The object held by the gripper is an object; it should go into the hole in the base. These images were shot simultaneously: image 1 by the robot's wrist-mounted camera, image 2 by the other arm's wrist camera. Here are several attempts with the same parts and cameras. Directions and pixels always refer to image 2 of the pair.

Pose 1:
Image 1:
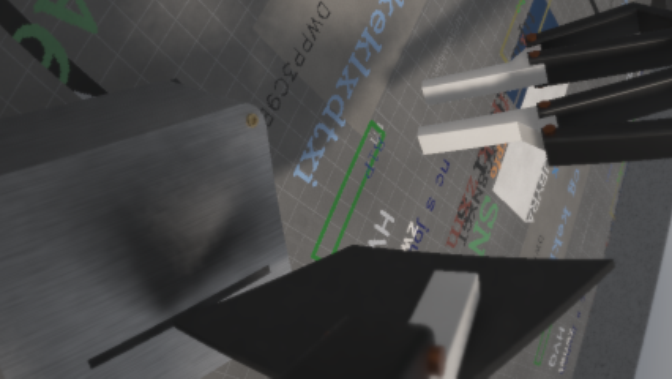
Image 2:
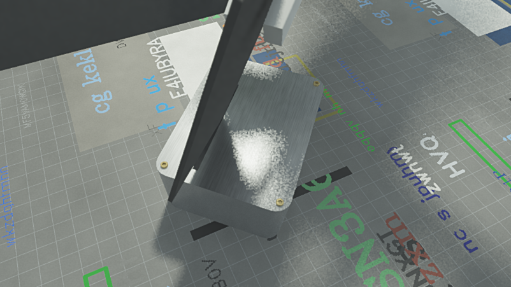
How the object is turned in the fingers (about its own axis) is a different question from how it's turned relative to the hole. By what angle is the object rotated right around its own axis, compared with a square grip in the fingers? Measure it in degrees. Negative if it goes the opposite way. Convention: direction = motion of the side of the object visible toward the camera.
1
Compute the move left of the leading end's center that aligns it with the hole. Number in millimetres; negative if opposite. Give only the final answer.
-11.4
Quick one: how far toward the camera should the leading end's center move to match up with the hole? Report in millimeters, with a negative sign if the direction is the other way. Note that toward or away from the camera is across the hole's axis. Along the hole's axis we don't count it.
-24.0
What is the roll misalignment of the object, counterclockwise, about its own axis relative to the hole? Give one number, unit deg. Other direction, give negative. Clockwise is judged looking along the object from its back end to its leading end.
-2
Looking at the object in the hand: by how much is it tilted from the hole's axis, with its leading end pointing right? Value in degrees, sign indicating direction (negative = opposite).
-18
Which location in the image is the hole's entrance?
(217, 123)
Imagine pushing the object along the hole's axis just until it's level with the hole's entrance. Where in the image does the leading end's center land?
(200, 159)
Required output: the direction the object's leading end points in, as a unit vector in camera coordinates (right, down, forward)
[-0.31, 0.51, 0.80]

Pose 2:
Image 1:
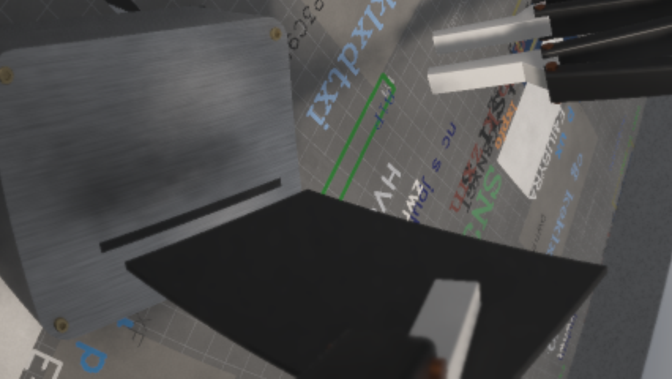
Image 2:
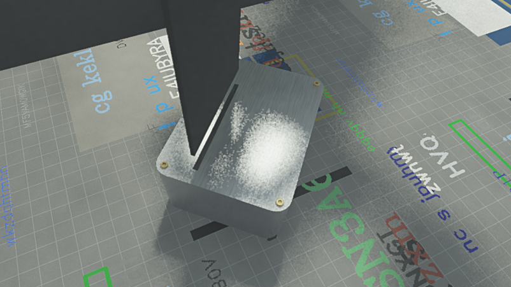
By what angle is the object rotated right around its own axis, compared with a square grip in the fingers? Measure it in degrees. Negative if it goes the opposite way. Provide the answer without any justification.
0
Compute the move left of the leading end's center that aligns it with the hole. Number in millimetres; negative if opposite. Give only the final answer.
0.0
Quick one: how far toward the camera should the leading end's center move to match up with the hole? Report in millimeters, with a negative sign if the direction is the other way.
0.0
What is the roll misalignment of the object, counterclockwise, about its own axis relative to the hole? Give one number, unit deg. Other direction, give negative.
0
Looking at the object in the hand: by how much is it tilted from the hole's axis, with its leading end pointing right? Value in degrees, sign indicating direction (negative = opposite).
0
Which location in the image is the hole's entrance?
(217, 123)
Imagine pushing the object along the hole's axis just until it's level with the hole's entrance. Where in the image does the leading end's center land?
(217, 123)
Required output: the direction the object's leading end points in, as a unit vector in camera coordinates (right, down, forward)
[-0.01, 0.50, 0.87]

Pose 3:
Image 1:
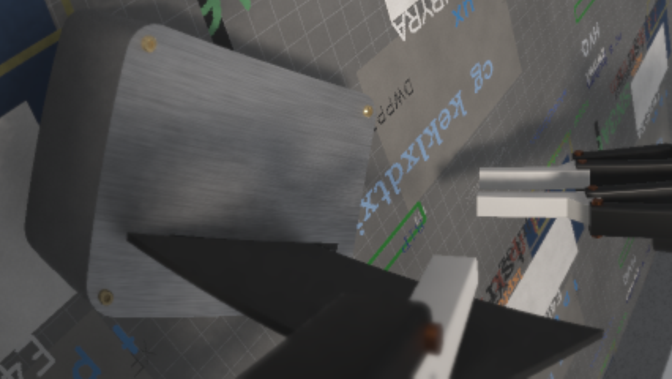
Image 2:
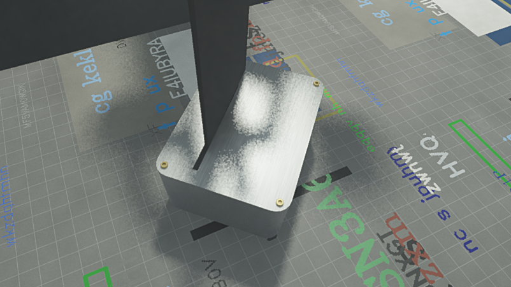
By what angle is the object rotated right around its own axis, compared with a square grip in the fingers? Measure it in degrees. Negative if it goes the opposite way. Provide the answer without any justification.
-22
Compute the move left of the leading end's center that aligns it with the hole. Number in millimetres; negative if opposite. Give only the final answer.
5.8
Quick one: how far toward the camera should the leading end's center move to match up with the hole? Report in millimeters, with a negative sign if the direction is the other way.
13.1
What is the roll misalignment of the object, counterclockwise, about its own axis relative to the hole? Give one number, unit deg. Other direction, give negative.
1
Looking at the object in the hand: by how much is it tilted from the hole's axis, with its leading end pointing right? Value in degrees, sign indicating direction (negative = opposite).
0
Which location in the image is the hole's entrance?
(217, 123)
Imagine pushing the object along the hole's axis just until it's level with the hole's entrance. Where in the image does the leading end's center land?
(226, 106)
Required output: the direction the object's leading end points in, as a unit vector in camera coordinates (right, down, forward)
[-0.01, 0.50, 0.87]

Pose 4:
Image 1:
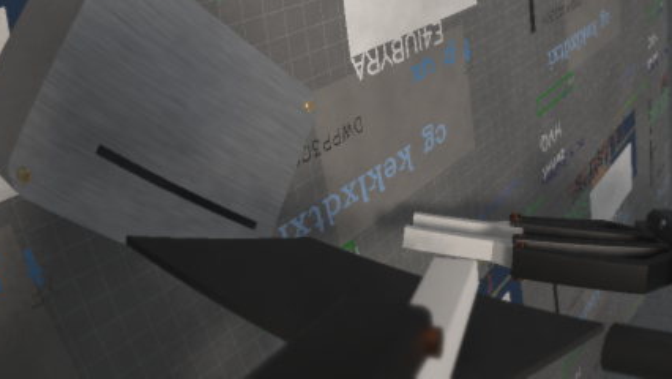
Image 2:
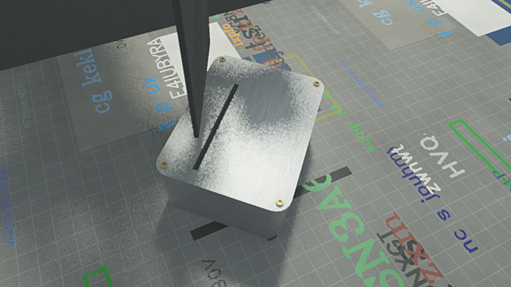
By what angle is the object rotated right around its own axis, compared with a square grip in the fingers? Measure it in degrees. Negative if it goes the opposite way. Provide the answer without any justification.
-20
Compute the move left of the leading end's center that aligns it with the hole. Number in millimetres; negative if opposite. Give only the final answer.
-6.4
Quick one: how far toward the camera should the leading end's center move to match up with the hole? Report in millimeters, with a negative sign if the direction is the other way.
3.2
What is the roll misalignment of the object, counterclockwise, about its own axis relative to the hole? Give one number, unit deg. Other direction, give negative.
17
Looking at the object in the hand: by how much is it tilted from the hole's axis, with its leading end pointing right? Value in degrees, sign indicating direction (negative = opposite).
0
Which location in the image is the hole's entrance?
(217, 123)
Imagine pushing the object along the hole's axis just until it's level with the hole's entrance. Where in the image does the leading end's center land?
(206, 119)
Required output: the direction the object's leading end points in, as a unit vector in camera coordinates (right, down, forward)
[-0.01, 0.50, 0.87]
